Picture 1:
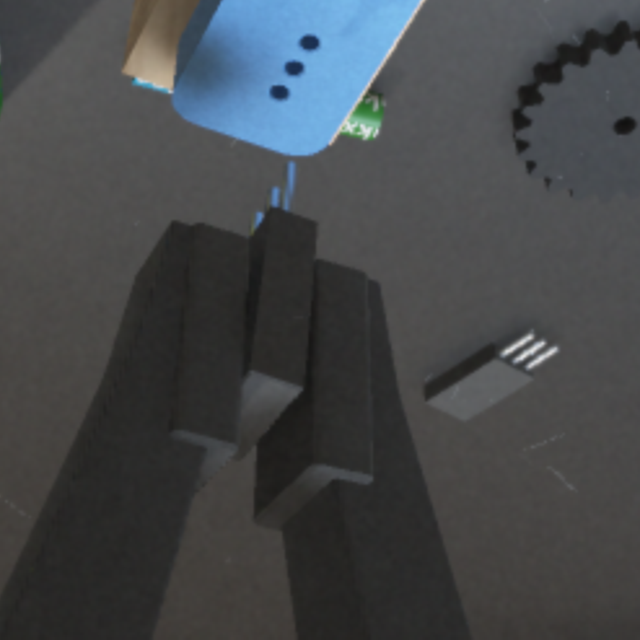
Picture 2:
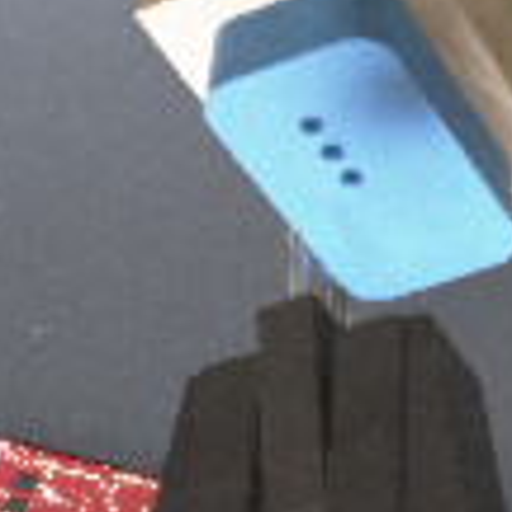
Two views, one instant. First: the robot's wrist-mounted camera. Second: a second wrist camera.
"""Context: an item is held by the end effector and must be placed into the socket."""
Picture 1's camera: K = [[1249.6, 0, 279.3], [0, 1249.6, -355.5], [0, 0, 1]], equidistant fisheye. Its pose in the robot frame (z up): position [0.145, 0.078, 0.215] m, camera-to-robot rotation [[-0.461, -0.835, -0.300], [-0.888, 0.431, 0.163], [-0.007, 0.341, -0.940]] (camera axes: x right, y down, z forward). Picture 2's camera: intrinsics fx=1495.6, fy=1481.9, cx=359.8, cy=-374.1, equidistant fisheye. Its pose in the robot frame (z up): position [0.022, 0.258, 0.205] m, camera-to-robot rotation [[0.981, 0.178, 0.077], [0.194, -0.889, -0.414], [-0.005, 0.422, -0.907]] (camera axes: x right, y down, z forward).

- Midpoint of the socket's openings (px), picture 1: [294, 69]
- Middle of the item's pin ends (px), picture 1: [274, 193]
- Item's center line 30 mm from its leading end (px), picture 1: [251, 368]
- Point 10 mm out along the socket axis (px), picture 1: [294, 115]
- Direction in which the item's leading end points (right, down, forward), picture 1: [0.08, -0.30, 0.95]
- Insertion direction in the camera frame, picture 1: [0.01, -0.34, 0.94]
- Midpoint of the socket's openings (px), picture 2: [332, 153]
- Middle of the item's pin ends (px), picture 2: [316, 264]
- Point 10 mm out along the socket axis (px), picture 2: [330, 213]
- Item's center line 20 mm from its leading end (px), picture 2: [327, 408]
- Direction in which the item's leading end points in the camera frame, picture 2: [-0.07, -0.39, 0.92]
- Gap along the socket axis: 21.5 mm
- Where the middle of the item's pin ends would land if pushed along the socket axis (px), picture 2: [321, 128]
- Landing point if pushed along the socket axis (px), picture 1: [276, 88]
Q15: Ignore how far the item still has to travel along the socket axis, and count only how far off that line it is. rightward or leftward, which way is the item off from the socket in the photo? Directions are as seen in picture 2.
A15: leftward
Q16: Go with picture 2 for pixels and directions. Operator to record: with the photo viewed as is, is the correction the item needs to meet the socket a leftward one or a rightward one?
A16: Rightward
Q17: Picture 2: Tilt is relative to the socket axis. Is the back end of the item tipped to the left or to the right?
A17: right
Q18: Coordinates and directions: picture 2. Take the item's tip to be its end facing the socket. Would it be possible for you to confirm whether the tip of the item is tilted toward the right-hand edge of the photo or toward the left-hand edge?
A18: It is tilted toward the left-hand edge.
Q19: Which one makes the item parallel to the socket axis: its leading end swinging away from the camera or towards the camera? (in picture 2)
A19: Towards
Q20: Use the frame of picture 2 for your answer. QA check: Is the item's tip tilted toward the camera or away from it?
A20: The tip is tilted 2.0° away from the camera.
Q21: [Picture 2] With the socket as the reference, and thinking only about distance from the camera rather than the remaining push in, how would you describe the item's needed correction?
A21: Further from the camera
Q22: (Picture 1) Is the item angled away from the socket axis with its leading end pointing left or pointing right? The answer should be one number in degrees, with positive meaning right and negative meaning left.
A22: 4.2
